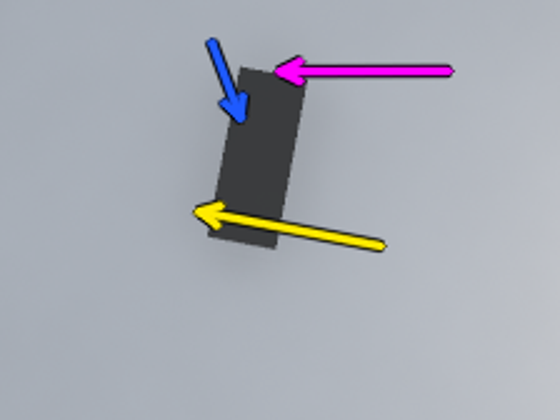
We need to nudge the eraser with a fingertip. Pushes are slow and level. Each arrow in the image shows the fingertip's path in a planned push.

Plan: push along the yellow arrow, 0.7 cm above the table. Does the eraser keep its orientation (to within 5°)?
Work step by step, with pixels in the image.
The push goes from (381, 246) to (199, 211).
In the image, it goes mostly left.
The center of mass is at (257, 159).
The push's line passes below the center of mass.
Pushing left, below the center of mass, turns it clockwise.
Answer: No.
